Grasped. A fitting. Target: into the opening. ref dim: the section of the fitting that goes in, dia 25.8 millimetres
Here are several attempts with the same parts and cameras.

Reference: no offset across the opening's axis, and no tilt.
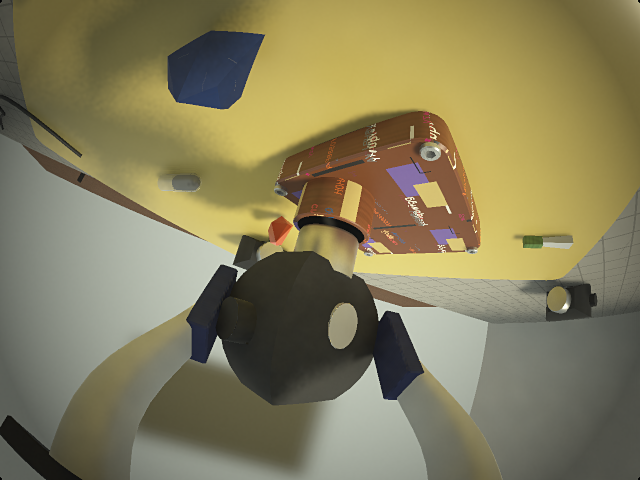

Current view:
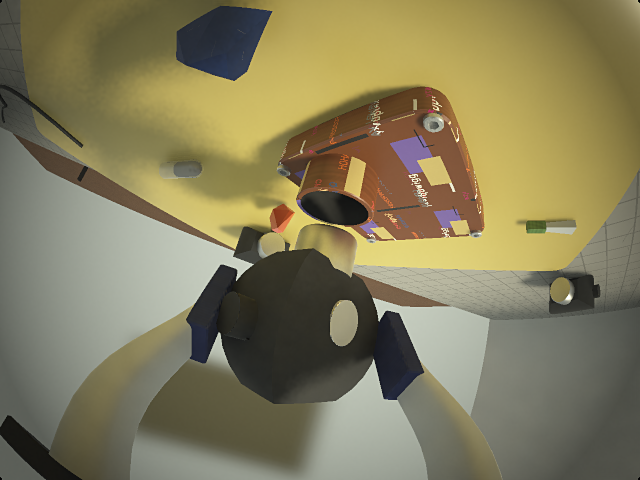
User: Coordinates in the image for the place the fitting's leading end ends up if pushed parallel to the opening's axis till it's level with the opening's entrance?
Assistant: [333, 217]

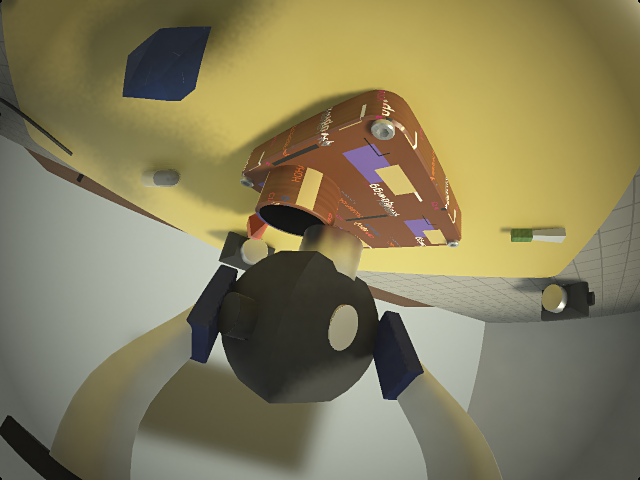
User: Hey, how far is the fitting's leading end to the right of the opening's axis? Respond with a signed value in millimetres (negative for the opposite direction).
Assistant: 18.7
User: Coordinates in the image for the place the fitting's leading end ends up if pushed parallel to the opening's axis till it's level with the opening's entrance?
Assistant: [334, 236]

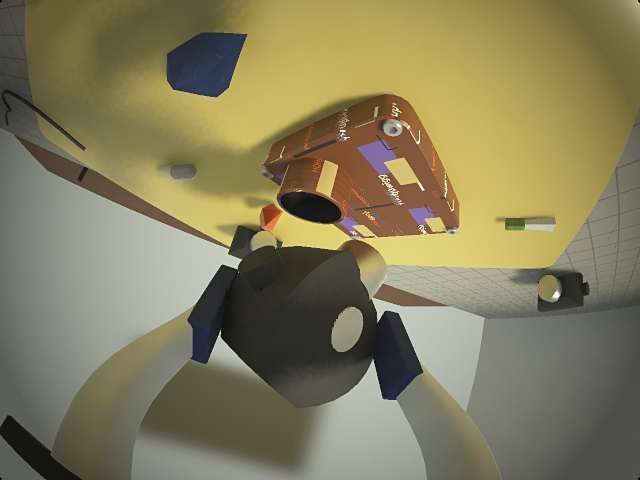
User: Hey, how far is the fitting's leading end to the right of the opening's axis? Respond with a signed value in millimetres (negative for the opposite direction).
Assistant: 29.8
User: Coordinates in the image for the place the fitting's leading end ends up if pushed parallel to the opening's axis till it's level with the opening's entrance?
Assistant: [370, 227]

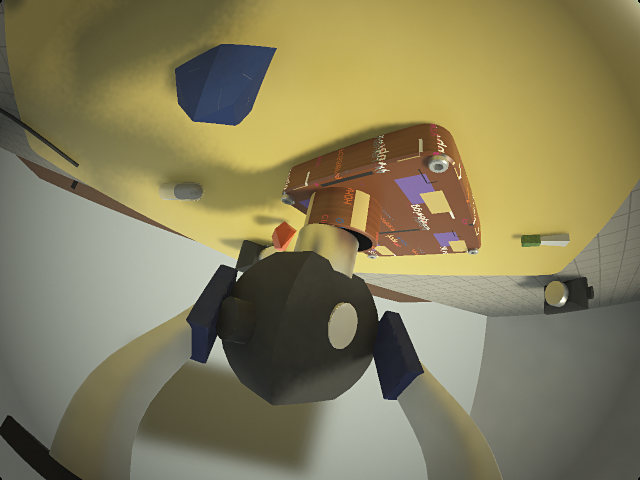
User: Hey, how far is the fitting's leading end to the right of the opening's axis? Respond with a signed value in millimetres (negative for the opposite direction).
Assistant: -4.6
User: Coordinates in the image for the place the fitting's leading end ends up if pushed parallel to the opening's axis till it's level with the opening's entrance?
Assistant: [329, 235]

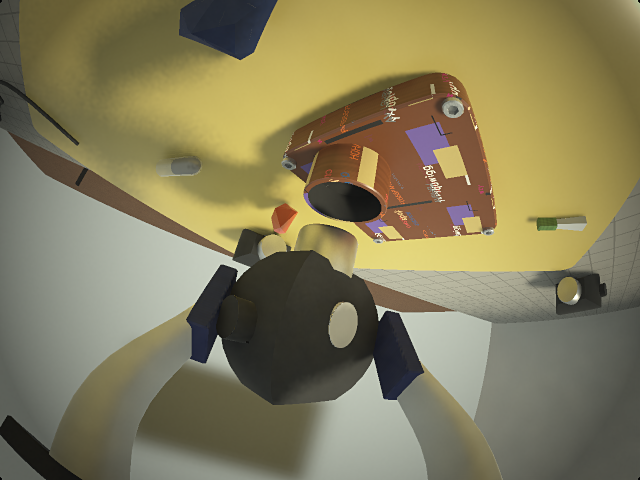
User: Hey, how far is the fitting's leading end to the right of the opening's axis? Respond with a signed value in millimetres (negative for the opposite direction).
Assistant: -3.1
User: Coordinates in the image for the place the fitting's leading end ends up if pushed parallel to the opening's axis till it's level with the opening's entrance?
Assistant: [333, 217]
